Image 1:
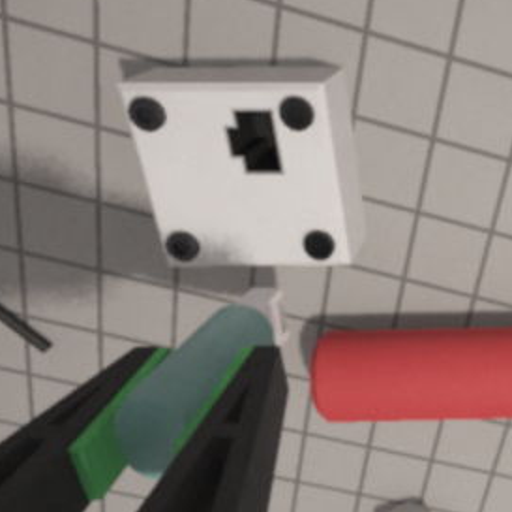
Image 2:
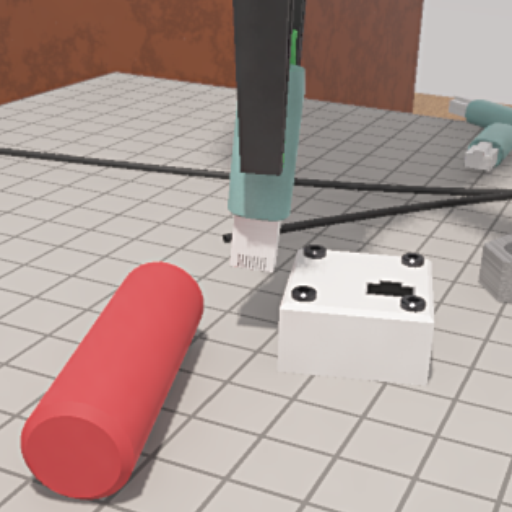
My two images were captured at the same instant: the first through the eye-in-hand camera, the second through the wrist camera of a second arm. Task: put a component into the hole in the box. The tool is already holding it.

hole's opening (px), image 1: (258, 142)
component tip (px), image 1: (271, 311)
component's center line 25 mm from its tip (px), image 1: (225, 362)
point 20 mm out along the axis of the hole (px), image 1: (221, 171)
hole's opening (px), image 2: (390, 290)
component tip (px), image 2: (252, 265)
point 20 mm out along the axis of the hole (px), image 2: (397, 218)
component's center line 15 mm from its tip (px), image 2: (258, 212)
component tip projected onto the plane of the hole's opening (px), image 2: (252, 272)
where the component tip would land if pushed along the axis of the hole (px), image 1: (273, 307)
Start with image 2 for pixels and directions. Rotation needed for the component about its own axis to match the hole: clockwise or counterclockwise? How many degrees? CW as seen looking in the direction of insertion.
0.0°
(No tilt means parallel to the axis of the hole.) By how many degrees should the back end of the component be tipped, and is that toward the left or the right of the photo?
4.0°, toward the left.
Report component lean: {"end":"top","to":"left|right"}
{"end":"top","to":"right"}
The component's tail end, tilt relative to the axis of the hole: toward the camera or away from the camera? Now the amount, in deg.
away, 1.3°
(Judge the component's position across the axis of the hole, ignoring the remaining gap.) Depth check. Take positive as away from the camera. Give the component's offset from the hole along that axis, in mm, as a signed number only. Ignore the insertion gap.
+6.4
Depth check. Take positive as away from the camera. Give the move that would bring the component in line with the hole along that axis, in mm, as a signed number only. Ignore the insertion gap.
-6.4
